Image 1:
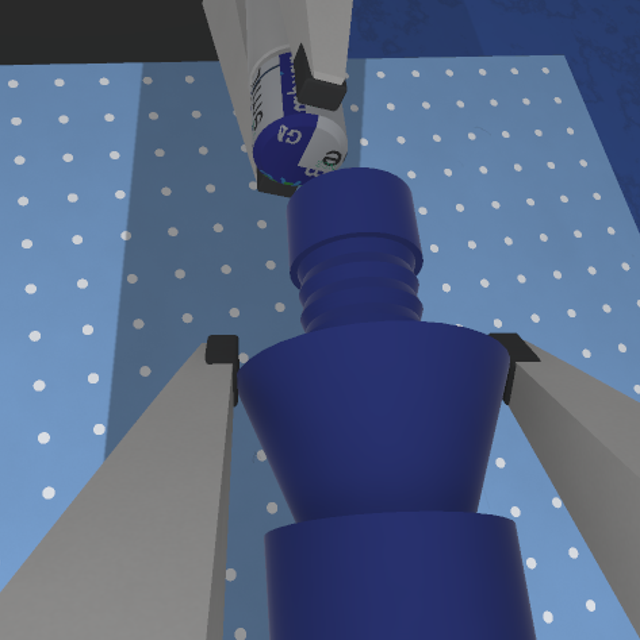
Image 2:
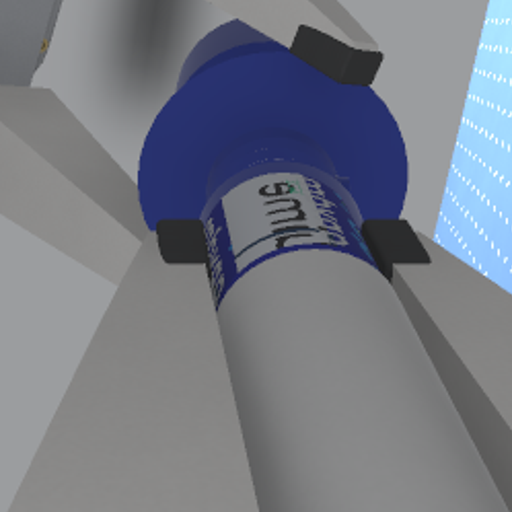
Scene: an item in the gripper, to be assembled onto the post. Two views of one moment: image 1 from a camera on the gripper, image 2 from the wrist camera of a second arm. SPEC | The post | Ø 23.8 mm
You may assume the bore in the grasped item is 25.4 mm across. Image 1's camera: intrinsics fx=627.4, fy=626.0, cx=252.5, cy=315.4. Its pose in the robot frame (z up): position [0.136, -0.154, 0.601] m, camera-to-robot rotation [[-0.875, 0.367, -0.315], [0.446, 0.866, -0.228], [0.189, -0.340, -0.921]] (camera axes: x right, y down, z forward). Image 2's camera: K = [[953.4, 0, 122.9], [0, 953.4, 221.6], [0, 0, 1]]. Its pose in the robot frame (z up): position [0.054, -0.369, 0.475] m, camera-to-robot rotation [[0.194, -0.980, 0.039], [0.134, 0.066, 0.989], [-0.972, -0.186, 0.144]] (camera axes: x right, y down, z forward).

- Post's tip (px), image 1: (300, 157)
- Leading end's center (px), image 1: (348, 208)
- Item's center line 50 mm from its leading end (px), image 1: (370, 396)
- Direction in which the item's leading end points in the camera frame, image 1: [-0.02, -0.89, 0.46]
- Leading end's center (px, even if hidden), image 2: (286, 283)
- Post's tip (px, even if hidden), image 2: (276, 237)
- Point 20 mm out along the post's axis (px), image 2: (259, 187)
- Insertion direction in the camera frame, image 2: [0.00, 0.43, -0.90]
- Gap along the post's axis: 10 mm
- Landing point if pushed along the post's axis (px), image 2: (295, 313)
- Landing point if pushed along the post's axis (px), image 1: (344, 179)
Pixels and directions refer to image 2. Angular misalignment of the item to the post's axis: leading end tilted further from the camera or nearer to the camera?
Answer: Nearer
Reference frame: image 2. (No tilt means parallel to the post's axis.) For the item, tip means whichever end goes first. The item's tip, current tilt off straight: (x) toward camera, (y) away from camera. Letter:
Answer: x
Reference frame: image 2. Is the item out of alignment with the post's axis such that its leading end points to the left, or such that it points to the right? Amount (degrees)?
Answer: Left, 4°
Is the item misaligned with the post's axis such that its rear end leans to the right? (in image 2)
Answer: Yes
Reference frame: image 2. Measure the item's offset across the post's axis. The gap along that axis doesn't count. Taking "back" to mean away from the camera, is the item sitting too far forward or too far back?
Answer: too far back
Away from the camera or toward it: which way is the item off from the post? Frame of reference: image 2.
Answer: away
